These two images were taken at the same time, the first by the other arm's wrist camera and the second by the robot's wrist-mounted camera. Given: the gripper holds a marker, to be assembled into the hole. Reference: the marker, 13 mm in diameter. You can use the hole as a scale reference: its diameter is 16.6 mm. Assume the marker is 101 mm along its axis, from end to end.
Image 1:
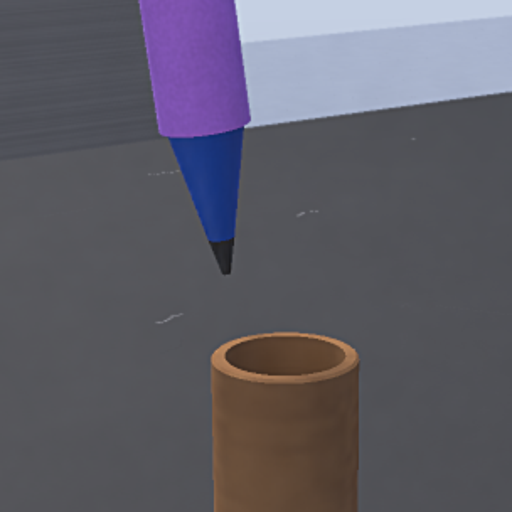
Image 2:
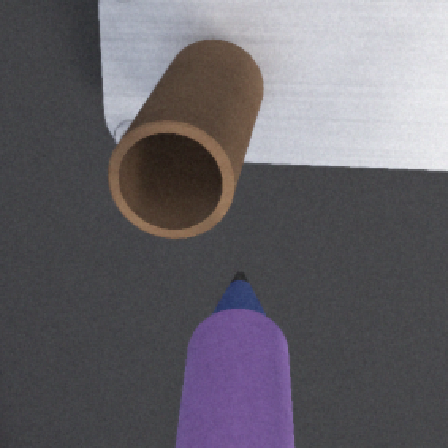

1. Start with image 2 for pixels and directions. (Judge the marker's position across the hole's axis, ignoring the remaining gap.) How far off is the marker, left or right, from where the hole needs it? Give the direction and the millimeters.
15 mm right

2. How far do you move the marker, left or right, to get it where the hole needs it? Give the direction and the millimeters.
15 mm left

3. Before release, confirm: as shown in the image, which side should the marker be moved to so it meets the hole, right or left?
Left

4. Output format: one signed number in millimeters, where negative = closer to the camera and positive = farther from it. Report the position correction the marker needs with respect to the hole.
-7

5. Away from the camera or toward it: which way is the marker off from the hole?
away

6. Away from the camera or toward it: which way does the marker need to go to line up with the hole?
toward

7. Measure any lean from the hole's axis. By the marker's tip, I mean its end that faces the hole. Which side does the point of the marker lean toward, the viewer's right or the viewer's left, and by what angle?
The viewer's left, 5°

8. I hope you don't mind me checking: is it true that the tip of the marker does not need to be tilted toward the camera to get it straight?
No

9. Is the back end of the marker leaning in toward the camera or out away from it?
toward

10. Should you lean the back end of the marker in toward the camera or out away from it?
away
